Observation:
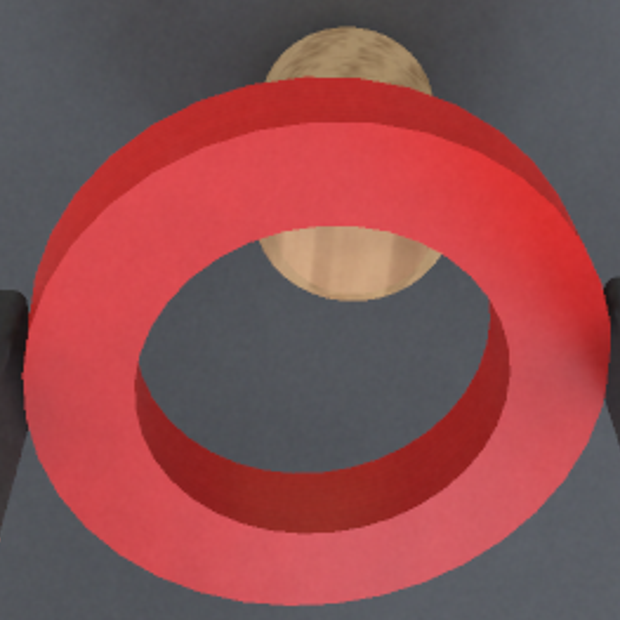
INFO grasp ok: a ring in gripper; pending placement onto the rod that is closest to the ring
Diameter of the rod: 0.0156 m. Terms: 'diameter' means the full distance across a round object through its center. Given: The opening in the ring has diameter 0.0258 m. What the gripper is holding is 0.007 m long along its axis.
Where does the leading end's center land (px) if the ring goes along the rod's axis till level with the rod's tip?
(314, 268)
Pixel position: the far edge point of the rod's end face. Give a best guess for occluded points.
(357, 293)
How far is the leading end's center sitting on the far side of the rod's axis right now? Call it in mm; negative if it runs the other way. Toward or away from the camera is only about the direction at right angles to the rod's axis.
4
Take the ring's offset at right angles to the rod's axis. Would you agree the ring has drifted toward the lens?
No
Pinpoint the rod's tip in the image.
(355, 223)
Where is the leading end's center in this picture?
(315, 334)
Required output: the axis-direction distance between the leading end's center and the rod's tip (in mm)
10 mm
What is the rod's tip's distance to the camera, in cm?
11.1 cm
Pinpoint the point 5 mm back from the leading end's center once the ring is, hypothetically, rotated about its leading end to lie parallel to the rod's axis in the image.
(316, 371)
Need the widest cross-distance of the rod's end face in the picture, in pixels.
161 px
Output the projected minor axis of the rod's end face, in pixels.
143 px
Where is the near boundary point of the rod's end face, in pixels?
(352, 149)
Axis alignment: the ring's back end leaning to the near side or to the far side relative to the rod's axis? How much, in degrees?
Far side, 2°
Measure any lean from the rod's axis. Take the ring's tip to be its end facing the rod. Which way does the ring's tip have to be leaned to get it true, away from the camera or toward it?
Away
